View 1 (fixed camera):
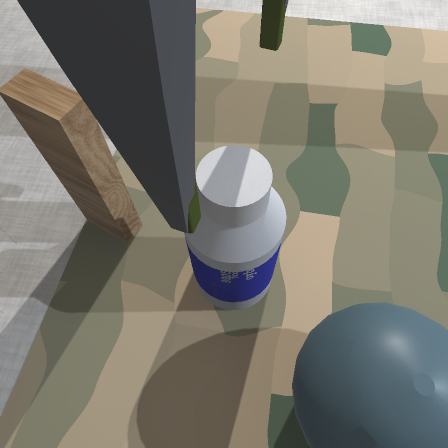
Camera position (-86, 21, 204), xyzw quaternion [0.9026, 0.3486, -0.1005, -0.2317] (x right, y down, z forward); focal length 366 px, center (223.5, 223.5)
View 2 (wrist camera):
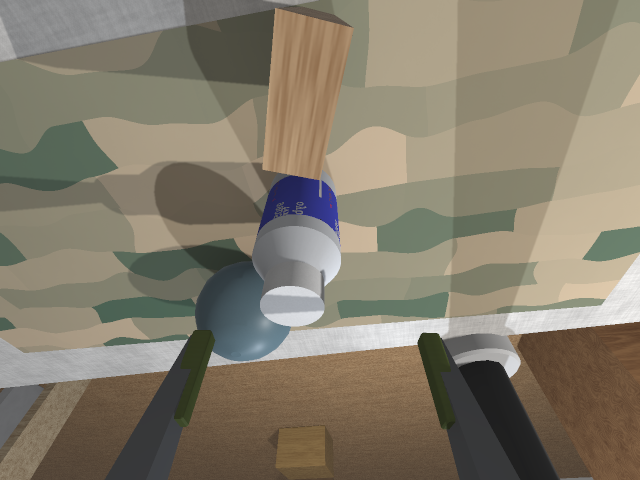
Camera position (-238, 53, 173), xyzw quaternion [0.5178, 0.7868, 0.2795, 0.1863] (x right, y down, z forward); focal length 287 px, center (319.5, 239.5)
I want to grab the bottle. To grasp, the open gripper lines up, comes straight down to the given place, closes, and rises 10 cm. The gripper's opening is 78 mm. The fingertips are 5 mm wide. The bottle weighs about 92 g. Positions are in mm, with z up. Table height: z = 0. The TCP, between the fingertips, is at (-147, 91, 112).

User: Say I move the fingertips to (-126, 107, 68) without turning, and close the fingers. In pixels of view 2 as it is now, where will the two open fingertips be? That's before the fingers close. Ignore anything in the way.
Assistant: (260, 291) and (399, 293)

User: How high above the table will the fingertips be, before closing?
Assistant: 68 mm

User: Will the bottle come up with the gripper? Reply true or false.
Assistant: false

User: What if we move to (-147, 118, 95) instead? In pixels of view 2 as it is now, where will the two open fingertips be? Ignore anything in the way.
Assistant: (285, 314) and (458, 316)

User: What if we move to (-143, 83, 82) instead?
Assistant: (215, 279) and (382, 282)
